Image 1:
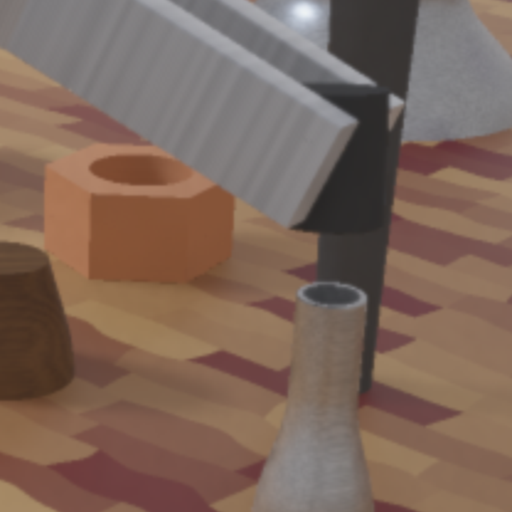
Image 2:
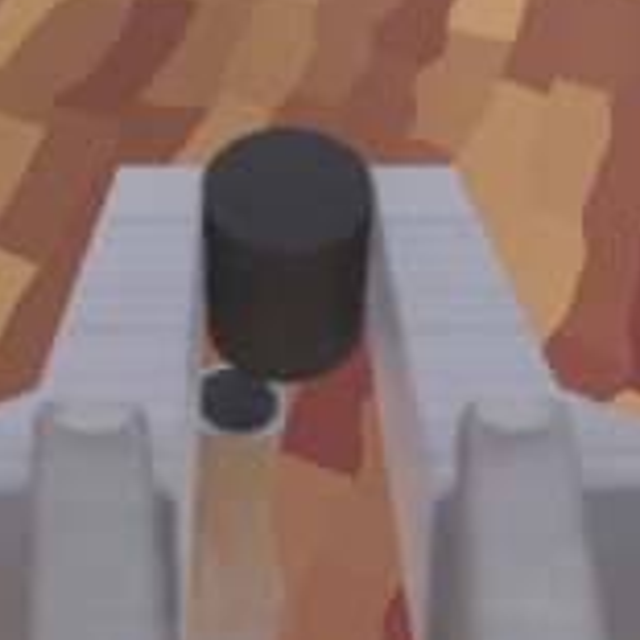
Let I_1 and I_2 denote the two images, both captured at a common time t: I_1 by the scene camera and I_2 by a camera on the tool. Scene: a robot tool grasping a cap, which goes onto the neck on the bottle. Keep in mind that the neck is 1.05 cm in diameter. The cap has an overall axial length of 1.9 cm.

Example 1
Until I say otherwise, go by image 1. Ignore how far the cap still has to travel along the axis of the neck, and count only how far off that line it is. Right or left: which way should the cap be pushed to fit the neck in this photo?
It should be pushed to the right.
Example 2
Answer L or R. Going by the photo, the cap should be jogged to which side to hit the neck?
R
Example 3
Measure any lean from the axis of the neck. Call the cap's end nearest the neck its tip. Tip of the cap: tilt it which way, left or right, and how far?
3° to the left
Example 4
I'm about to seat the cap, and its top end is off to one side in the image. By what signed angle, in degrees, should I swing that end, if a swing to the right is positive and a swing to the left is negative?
3°
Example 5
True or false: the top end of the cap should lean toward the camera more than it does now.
True
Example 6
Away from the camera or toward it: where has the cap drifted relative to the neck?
Toward it
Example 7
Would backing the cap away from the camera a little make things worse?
No
